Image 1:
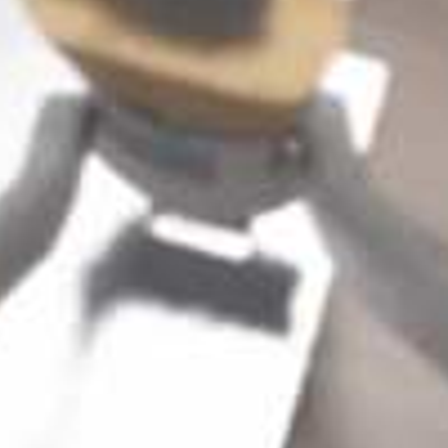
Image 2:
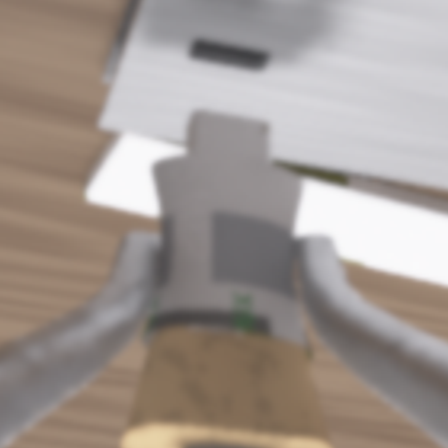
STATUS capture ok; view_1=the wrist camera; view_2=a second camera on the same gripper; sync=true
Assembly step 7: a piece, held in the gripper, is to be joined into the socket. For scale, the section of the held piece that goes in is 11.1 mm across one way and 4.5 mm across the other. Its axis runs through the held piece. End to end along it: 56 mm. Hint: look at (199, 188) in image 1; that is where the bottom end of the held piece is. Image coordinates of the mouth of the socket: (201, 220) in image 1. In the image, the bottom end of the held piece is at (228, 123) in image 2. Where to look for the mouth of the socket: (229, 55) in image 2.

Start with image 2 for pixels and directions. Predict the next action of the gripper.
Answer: It's lined up and straight, so push it straight in.

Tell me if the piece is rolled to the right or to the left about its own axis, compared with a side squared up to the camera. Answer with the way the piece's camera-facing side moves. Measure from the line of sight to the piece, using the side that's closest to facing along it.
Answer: Right

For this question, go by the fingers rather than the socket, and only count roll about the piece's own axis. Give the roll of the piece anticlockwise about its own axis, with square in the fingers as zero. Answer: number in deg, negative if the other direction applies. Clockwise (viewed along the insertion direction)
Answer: -17

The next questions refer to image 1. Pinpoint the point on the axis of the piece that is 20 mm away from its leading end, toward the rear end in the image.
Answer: (193, 120)

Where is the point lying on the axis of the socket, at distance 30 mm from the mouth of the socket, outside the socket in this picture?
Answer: (193, 126)

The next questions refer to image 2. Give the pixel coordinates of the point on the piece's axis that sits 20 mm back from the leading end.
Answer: (228, 252)

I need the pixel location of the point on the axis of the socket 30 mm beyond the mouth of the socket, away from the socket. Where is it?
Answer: (228, 240)

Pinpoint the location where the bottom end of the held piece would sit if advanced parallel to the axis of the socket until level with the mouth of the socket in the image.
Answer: (228, 55)

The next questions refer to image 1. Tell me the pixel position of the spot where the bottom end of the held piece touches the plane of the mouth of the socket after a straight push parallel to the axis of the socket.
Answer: (202, 221)
